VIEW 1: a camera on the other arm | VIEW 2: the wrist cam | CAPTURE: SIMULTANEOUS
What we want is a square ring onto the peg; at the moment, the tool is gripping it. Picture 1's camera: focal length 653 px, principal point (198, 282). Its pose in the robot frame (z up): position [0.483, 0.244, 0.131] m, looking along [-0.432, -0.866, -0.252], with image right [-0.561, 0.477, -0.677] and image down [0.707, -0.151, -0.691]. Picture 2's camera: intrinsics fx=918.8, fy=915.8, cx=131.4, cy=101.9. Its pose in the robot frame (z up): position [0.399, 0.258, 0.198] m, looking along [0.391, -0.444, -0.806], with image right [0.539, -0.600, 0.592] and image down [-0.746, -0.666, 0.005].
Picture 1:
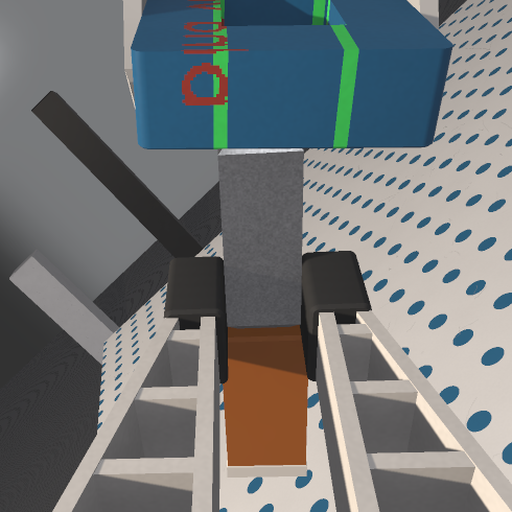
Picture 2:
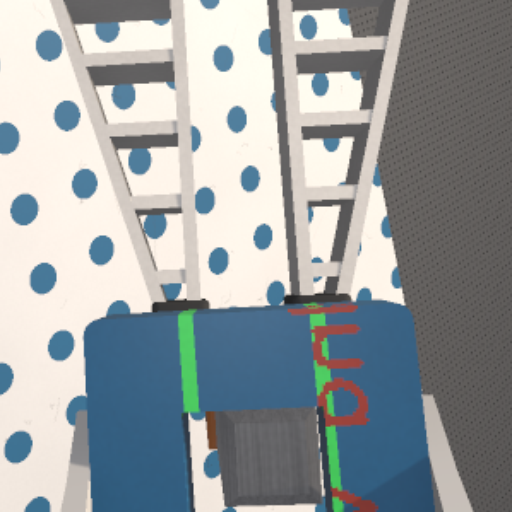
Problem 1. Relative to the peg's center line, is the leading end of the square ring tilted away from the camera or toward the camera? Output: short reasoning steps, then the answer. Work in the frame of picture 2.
If it were straight, the square ring would be seen about 15° from end-on
It's seen about 11° from end-on
Its back end leans 15 - 11 = 4° toward the camera, so its leading end points away from the camera
Answer: away

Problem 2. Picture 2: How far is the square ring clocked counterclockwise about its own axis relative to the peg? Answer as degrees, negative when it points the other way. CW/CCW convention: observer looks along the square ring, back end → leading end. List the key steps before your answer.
Across its leading end, its midline runs from (106, 467) to (411, 455)
Matched to the peg, that would run from (106, 464) to (411, 458)
So it's rolled about 1° counterclockwise
Answer: 1

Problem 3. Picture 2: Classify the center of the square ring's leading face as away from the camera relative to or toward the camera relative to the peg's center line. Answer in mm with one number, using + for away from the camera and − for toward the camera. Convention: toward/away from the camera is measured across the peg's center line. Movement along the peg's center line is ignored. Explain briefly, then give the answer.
Picture 2: leading end at (256, 461), peg at (271, 458)
Picture 1: leading end at (274, 97), peg at (258, 127)
Let g be the gap along the axis, d the offset away from picture 2's camera, and s the offset to the right in picture 2
s ≈ -1.9 mm
In picture 2 it looks -0.3 mm out along the axis: 0.27 g + 0.96 d + 0.03 s = -0.3
In picture 1 it looks 4.1 mm out along the axis: 0.95 g + 0.31 d - 0.09 s = 4.1
Solving: g = 4.6 mm, d = -1.6 mm
Answer: -1.6

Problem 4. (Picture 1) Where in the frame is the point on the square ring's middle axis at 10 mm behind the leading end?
(277, 24)

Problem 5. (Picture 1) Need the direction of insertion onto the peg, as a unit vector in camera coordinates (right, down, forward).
[0.07, 0.85, 0.52]

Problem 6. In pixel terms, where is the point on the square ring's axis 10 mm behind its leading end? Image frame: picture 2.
(257, 480)

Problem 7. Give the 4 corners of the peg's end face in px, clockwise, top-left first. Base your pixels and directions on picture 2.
(234, 423), (304, 421), (309, 494), (238, 496)

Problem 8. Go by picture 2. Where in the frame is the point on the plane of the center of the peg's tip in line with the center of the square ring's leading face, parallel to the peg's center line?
(253, 451)

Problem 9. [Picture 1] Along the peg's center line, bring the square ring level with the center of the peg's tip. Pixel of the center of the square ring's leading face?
(274, 128)
